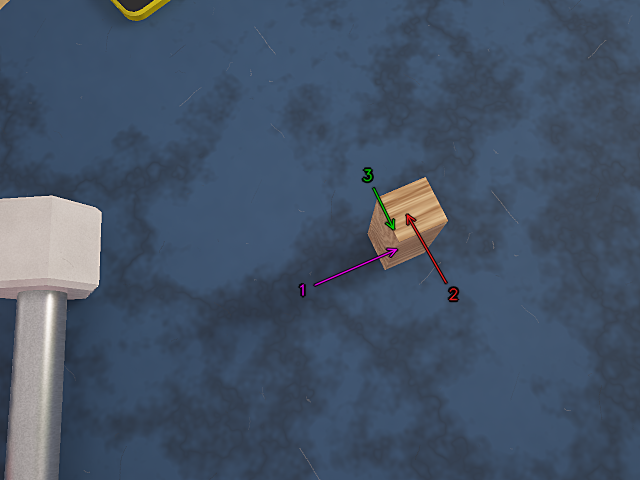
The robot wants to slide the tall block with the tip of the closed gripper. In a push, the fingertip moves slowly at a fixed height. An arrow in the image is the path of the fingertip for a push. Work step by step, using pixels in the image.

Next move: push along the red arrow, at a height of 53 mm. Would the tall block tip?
Center of mass: (403, 228)
Path: (446, 282) to (407, 215)
The push is 53 mm up, and the edge of the base is 12 mm past the center of mass.
Tipping takes table friction over about 0.2, and most tables have more.
Answer: Yes.
